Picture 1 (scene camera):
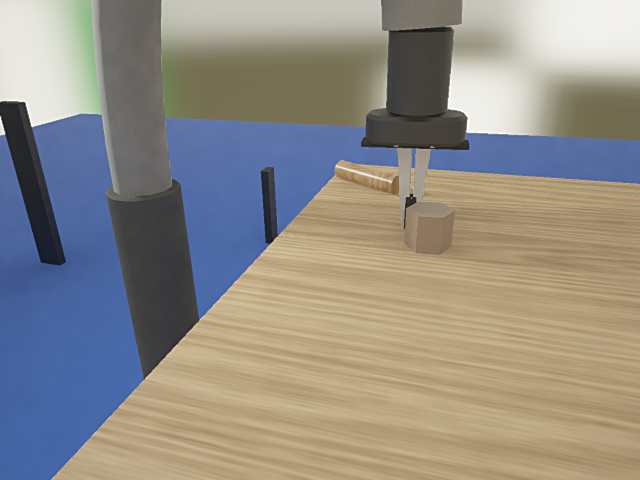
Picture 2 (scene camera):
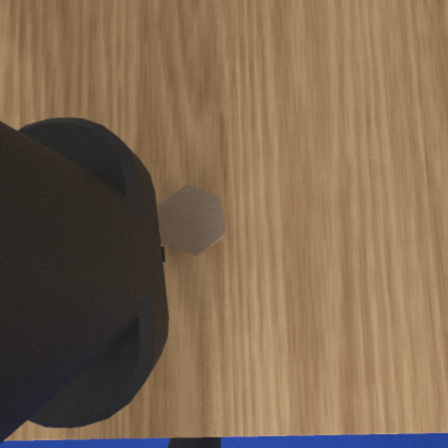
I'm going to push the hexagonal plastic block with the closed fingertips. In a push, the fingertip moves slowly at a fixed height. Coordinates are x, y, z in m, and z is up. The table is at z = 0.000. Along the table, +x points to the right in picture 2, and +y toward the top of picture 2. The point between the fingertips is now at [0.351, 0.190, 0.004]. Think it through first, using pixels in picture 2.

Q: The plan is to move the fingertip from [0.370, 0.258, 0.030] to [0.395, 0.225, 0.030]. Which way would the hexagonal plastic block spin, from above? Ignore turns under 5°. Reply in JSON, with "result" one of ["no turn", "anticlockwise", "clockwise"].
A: Center of mass: [194, 222]
Path: [178, 155] to [216, 203]
Looking along the push, its line passes 0.019 m left of the center of mass.
Pushing on the left turns it clockwise.
Answer: {"result": "clockwise"}
